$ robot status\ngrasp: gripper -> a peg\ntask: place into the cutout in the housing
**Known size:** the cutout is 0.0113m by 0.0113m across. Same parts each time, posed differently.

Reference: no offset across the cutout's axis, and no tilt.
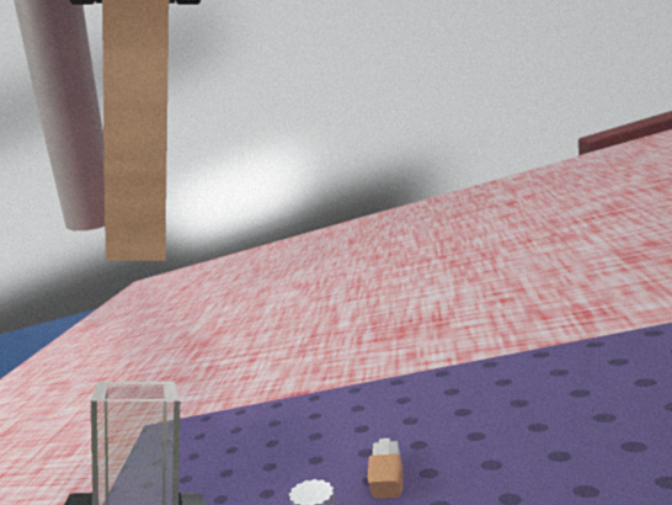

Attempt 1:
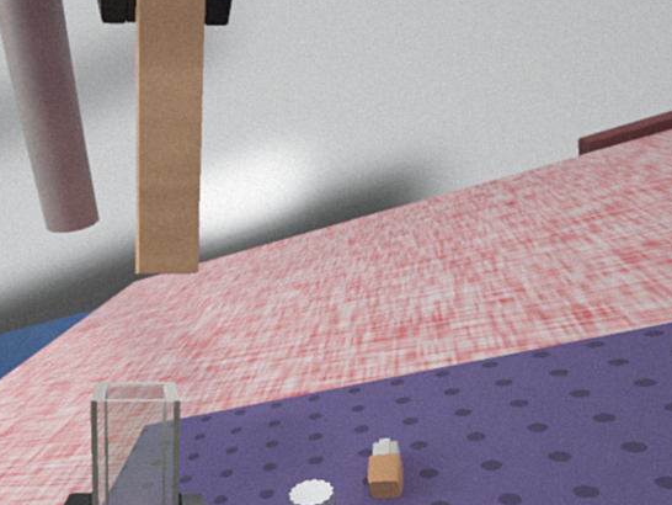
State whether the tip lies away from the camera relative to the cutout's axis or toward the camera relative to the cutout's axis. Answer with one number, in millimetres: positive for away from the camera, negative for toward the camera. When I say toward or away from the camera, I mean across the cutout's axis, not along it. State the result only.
0.5
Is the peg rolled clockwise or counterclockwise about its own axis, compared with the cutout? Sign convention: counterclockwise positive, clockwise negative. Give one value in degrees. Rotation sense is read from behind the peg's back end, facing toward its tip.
3
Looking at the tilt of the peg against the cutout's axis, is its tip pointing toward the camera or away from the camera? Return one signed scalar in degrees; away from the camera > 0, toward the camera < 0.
-2
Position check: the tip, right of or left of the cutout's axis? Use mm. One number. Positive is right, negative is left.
5.5
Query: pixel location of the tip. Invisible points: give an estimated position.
(165, 273)
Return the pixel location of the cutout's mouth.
(135, 391)
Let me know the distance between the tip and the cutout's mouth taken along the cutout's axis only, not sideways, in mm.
21.8

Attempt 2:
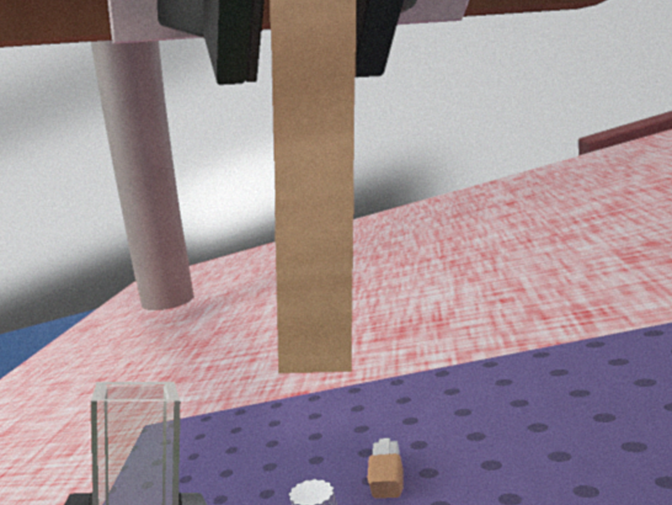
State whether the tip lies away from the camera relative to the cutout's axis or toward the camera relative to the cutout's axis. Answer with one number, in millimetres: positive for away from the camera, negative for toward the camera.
-12.3
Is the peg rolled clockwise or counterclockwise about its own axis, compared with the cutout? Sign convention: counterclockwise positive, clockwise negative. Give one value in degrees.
-15
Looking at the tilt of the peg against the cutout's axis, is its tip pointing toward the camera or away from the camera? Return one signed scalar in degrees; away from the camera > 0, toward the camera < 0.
1
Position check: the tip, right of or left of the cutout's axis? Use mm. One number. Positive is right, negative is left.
29.8
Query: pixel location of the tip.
(312, 365)
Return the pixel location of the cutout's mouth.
(135, 391)
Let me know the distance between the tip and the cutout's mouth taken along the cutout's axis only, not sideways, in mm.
8.1

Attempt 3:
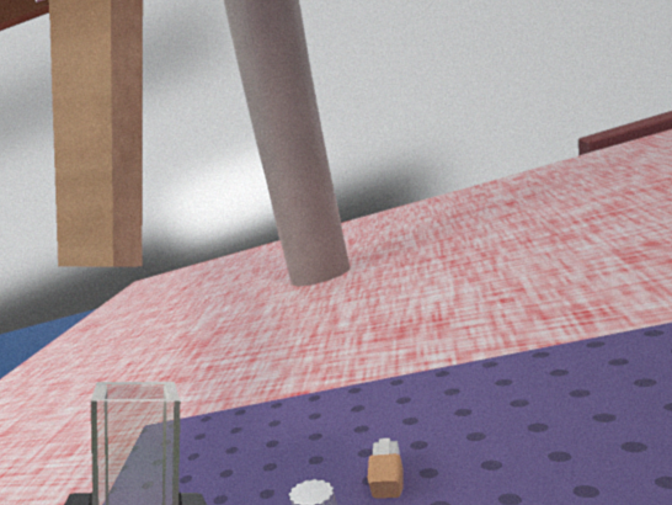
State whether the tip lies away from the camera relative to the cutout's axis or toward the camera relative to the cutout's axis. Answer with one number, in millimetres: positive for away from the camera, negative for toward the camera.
-7.1
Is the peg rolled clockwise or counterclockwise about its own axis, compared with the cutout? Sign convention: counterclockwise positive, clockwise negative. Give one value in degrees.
-27
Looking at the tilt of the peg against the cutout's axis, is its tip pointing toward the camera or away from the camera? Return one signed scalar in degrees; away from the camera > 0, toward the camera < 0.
0
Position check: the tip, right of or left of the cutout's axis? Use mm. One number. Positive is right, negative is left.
-5.9
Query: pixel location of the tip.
(101, 266)
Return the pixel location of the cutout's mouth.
(135, 391)
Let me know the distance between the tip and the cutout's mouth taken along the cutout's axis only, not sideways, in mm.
23.1

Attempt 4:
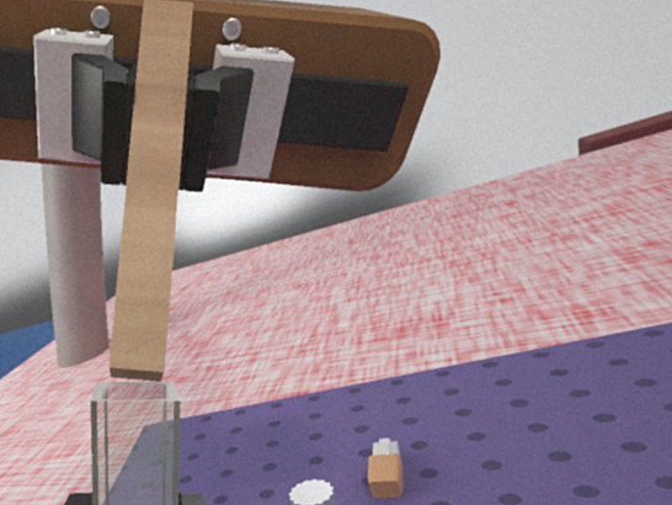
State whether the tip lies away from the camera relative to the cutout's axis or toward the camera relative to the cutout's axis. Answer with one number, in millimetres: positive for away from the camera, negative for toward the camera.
2.8
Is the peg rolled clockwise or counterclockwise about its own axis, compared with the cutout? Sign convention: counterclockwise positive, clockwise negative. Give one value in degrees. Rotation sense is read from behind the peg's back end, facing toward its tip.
0
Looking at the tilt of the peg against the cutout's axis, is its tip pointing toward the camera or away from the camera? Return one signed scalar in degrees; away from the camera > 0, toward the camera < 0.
-23
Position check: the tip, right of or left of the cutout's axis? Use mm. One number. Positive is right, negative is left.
0.1
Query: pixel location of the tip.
(136, 374)
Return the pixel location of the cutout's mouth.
(135, 391)
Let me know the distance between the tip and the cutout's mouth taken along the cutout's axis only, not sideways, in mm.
2.6

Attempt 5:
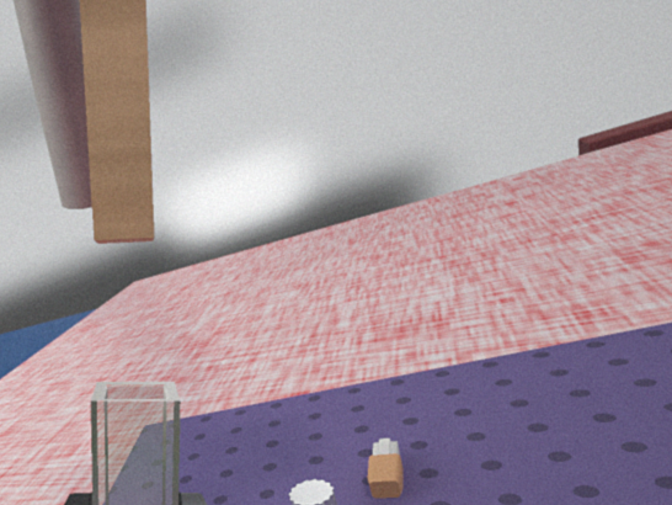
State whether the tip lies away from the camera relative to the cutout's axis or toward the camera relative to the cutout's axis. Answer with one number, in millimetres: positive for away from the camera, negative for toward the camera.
-0.1
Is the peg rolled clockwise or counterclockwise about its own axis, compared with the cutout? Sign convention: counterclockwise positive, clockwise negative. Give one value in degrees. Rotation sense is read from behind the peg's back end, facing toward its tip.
0
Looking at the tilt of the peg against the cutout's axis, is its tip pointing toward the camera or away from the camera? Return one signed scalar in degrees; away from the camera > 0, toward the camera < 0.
-2
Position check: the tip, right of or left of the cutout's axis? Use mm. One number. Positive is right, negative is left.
-1.9
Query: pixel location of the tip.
(124, 240)
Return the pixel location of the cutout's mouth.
(135, 391)
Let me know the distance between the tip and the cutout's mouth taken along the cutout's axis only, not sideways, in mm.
27.4
